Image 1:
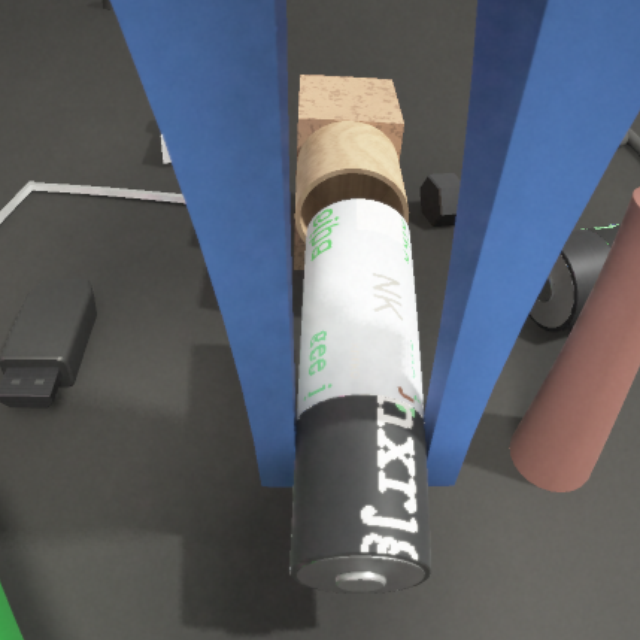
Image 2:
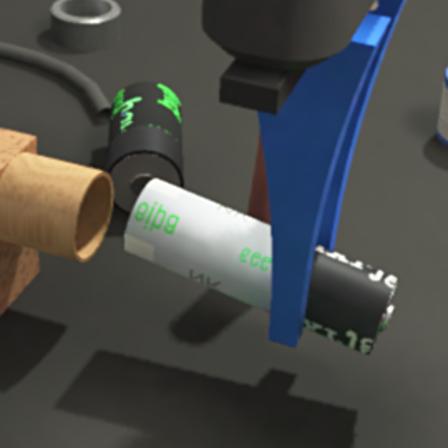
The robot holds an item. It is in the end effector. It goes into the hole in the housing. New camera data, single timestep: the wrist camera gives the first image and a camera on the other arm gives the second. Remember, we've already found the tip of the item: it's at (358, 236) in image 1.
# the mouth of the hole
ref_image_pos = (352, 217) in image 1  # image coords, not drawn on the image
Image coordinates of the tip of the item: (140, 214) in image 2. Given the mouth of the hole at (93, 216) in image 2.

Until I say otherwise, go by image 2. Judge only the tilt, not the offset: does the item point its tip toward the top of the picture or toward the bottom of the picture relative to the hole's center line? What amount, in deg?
up, 8°
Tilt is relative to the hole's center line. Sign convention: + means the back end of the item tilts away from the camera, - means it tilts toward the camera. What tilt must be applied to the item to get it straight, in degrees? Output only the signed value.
-4
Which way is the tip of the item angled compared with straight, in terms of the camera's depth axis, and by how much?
Toward the camera, 4°
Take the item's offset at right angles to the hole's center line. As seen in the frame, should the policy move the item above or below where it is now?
Below
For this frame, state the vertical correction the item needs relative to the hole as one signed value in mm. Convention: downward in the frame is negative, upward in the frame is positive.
-3.7 mm
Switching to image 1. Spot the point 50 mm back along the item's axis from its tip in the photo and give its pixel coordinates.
(360, 456)
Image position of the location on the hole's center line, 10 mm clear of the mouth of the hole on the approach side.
(354, 243)
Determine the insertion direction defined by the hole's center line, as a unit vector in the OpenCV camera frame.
[0.00, -0.79, 0.61]
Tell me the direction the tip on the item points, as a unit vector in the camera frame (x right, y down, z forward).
[0.03, -0.88, 0.48]
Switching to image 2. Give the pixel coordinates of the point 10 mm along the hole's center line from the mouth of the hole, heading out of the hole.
(126, 225)
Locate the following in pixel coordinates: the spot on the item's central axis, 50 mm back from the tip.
(311, 286)
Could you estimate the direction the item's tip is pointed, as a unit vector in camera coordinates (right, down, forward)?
[-0.91, -0.34, 0.25]
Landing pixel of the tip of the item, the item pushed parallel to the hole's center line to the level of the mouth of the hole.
(94, 202)
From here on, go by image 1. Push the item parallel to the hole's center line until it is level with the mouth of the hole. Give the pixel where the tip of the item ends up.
(354, 201)
